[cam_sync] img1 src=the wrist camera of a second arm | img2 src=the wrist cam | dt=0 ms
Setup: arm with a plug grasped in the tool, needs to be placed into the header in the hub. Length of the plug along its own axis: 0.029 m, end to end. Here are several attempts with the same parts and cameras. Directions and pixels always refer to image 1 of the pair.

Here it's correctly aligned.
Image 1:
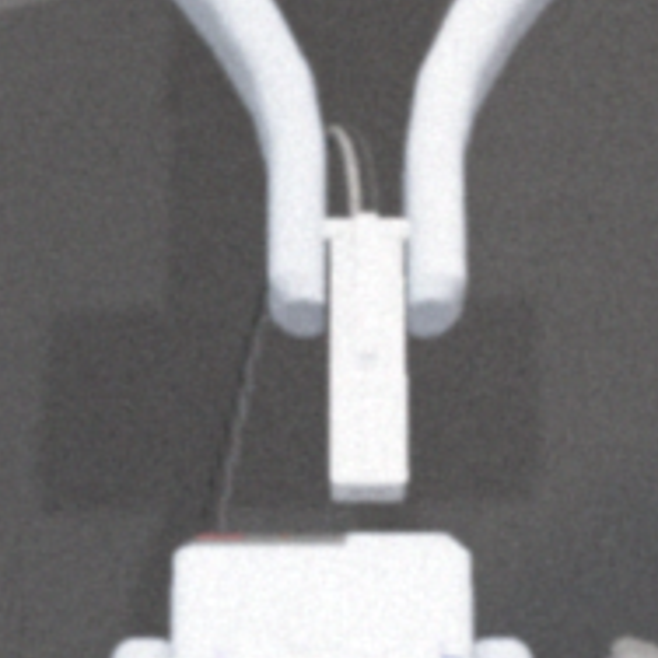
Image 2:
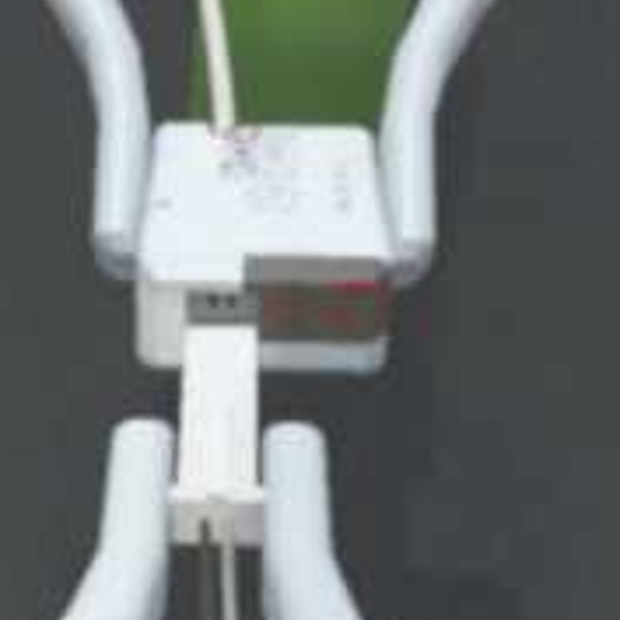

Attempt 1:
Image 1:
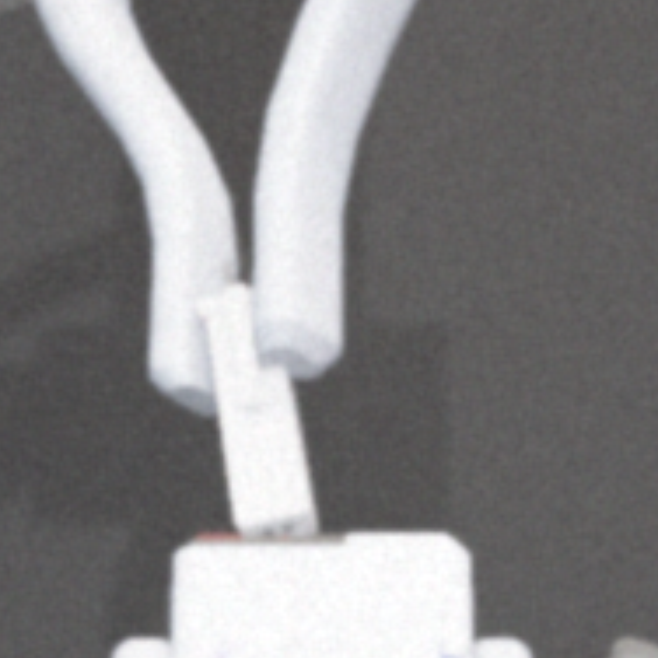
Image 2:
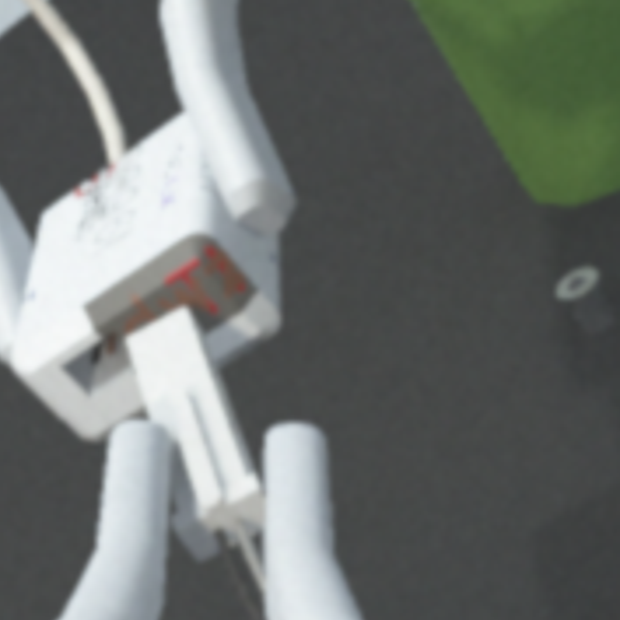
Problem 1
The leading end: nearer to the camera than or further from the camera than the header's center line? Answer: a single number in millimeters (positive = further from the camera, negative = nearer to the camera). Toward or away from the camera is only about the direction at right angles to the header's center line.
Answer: 0
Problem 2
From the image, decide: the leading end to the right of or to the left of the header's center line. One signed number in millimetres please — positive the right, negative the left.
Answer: -9
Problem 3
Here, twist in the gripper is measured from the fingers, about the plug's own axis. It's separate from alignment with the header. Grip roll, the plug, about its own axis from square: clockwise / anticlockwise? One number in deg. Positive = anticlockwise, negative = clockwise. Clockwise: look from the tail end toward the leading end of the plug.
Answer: 27

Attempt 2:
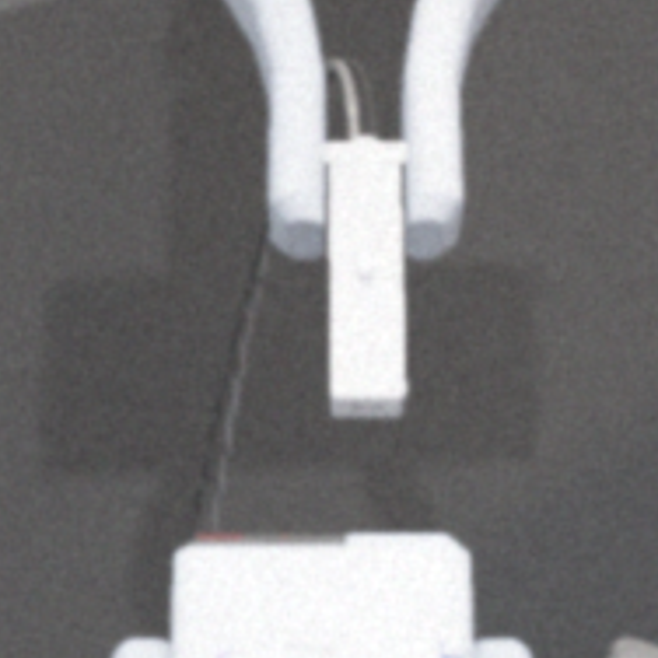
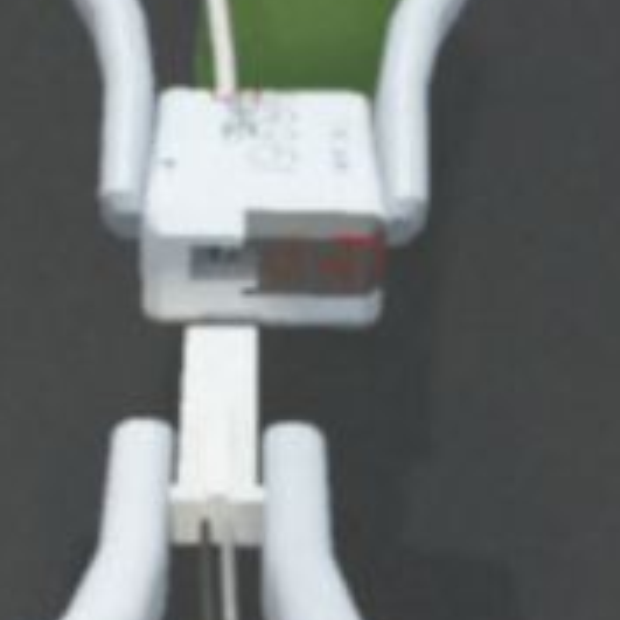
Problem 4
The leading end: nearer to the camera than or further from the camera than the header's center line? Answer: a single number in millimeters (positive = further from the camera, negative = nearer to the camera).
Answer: 0
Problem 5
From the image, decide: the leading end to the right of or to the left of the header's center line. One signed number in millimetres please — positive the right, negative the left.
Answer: 0
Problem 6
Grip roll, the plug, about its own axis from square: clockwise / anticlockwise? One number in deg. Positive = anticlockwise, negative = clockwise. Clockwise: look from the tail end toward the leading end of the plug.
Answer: 0

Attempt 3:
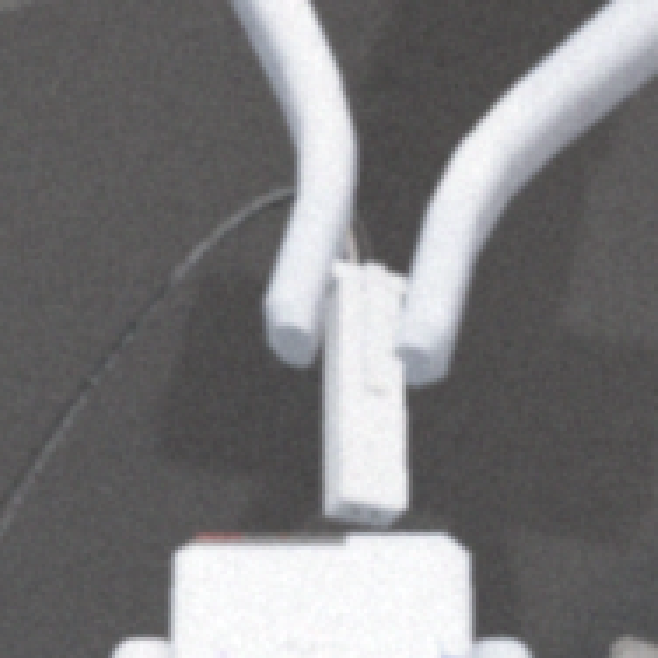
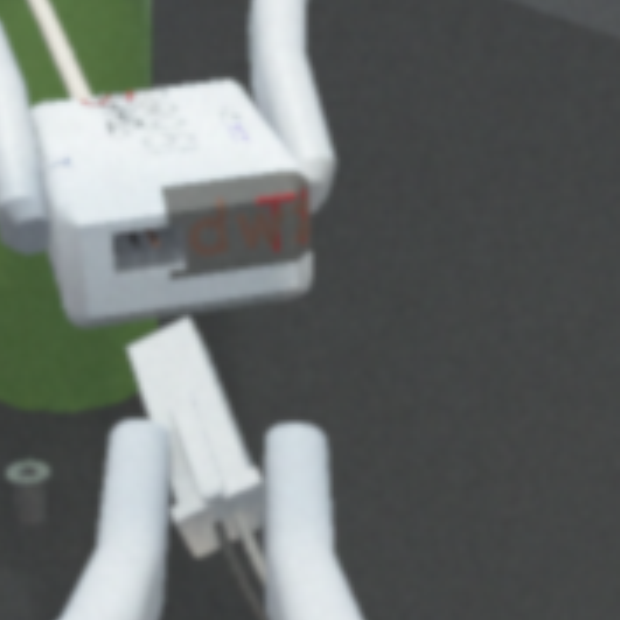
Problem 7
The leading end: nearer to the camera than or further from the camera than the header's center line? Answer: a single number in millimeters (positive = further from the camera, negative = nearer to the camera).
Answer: 8
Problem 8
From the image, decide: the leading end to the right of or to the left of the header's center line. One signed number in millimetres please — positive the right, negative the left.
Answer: 0
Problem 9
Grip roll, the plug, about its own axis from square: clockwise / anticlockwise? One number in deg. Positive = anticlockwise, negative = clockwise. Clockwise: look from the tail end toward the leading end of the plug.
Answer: 24

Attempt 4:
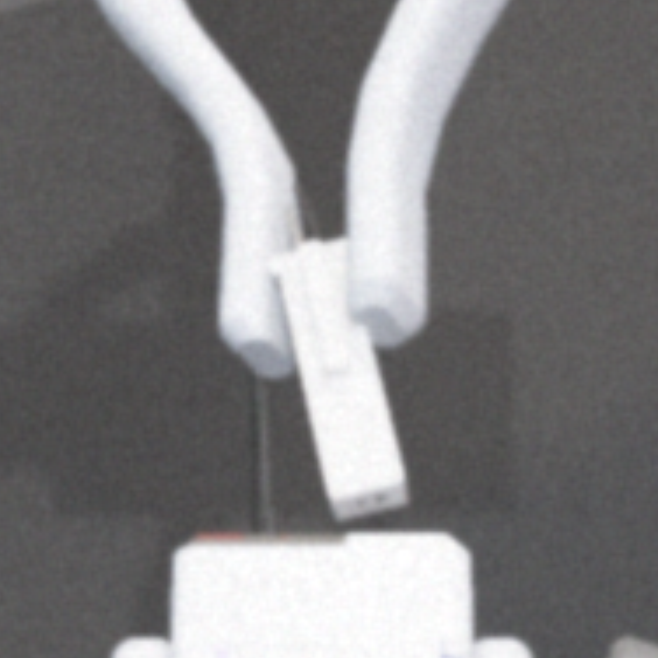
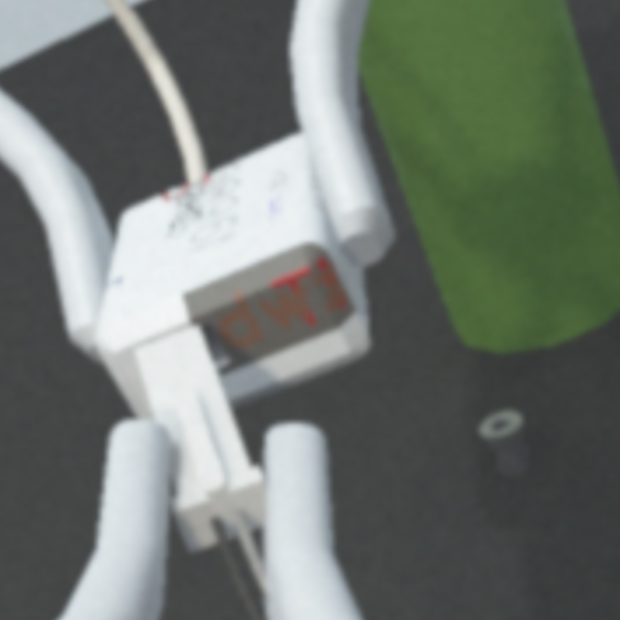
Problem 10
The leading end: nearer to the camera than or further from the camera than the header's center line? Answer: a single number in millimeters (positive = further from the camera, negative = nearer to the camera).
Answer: -3
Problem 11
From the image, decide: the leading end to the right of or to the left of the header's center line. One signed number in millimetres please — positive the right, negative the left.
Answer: 0
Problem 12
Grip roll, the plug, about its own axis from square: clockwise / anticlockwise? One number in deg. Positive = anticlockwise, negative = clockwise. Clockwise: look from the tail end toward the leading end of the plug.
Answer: 19
